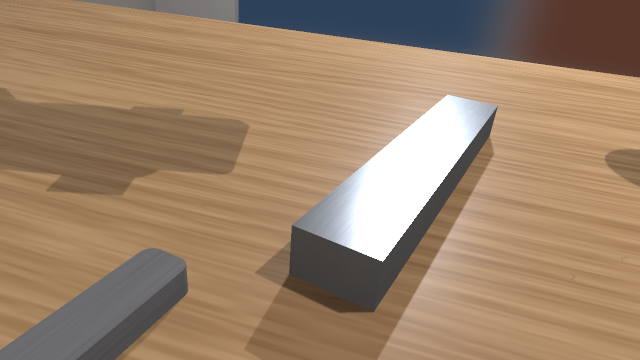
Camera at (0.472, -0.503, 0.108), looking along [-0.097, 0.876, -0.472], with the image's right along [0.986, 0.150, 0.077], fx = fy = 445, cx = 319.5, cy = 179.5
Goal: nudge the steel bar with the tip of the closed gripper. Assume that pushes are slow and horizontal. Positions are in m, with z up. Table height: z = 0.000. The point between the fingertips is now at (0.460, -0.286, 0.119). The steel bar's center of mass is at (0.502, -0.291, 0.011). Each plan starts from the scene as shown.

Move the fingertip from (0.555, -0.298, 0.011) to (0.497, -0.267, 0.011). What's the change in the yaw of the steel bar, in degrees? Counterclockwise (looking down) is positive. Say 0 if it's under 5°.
22

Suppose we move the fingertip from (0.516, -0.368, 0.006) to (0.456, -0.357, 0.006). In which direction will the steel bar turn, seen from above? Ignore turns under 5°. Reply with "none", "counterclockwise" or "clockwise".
clockwise

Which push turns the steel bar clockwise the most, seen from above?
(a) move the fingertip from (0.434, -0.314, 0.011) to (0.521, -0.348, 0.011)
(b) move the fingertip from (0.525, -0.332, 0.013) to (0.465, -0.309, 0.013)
(b)

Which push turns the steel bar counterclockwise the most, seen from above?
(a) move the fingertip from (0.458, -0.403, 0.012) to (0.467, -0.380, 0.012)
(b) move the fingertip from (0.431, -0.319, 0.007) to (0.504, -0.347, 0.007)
(b)

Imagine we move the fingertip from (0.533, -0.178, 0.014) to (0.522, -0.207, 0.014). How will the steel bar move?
It slides along with almost no turn.

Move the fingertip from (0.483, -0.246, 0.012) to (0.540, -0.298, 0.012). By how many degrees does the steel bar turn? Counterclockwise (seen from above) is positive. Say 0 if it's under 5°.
-35

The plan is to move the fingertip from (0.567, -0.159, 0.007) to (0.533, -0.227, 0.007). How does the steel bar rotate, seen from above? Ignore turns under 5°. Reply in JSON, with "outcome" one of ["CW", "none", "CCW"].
{"outcome": "none"}
